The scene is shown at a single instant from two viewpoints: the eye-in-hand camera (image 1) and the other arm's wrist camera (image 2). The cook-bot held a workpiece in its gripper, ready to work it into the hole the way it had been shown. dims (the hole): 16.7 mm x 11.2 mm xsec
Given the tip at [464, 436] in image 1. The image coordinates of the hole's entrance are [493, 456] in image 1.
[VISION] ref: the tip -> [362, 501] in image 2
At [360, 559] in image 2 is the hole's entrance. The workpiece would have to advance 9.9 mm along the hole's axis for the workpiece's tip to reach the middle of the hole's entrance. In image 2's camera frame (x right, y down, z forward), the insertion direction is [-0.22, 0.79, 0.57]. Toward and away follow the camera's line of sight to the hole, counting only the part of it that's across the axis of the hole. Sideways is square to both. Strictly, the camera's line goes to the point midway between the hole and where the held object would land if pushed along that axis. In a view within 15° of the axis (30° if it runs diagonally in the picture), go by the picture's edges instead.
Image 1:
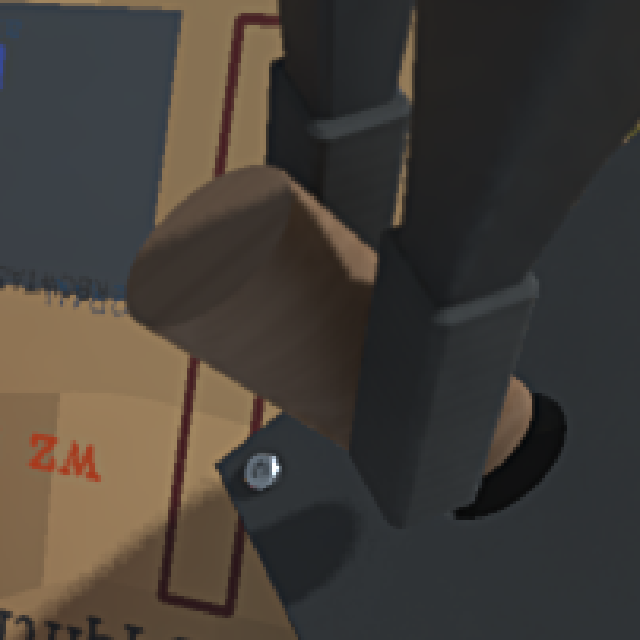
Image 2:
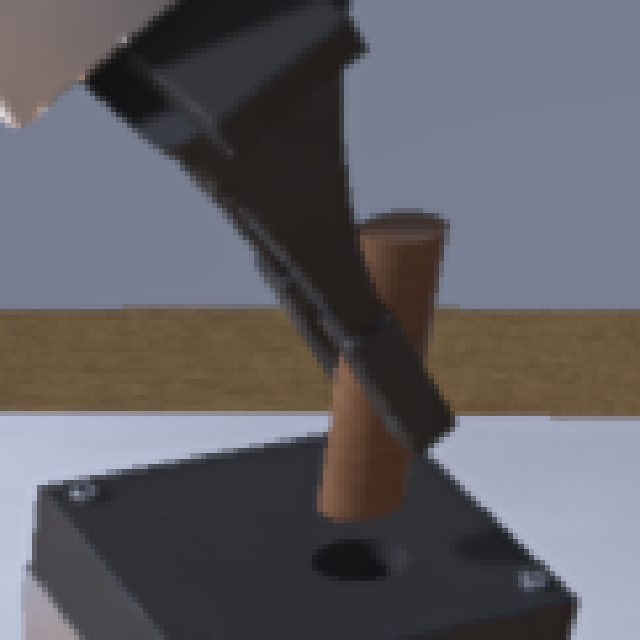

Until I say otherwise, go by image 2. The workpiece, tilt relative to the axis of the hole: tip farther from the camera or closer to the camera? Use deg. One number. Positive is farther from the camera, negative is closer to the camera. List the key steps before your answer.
Tip at [362, 501]
30 mm back along its center line: [387, 330]
If it were straight, that would be at [395, 329]
The difference has a component of 2.6 px closer to the camera
At about 3.16 px/mm, that's 2.6 / 3.16 = 0.8 mm
Its tail end leans asin(0.8 / 30) = 2° that way, so its tip points farther from the camera
Answer: 2
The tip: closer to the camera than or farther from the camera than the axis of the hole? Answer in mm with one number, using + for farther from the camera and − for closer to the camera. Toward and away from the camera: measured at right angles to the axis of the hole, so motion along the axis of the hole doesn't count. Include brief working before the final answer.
Image 2: tip at [362, 501], hole at [360, 559]
Image 1: tip at [464, 436], hole at [493, 456]
Let g be the gap along the axis, d the offset away from image 2's camera, and s the offset to the right in image 2
s ≈ -1.4 mm
In image 2 it looks 8.6 mm out along the axis: 0.84 g + 0.55 d = 8.6
In image 1 it looks -0.2 mm across the axis (down is positive): 0.89 d + 0.46 s = -0.2
Solving: g = 9.9 mm, d = 0.5 mm
Answer: 0.5
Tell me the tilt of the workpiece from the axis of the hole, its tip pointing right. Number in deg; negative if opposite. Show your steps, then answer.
Tip at [362, 501]
30 mm back along its center line: [387, 330]
If it were straight, that would be at [395, 329]
The difference has a component of 7.9 px left
At about 6.85 px/mm, that's 7.9 / 6.85 = 1.2 mm
Its tail end leans asin(1.2 / 30) = 2° that way, so its tip points right
Answer: 2
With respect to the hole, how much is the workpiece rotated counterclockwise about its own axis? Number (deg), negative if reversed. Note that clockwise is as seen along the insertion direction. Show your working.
Across its tip, its midline runs from [322, 512] to [401, 491]
Matched to the hole, that would run from [321, 511] to [401, 492]
So it's rolled about 1° counterclockwise
Answer: 1
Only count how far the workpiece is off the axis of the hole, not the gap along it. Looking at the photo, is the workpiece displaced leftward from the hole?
Yes
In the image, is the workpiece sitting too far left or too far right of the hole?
Left
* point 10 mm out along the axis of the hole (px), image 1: [451, 431]
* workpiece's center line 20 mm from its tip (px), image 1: [374, 370]
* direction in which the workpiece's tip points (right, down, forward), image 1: [0.54, 0.22, 0.81]
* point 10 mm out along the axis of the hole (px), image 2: [371, 504]
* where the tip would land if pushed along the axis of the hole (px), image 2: [351, 555]
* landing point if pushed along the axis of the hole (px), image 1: [505, 460]
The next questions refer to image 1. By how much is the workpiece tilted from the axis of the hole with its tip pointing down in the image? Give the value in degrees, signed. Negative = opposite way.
2
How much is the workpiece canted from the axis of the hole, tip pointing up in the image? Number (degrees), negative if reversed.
-2
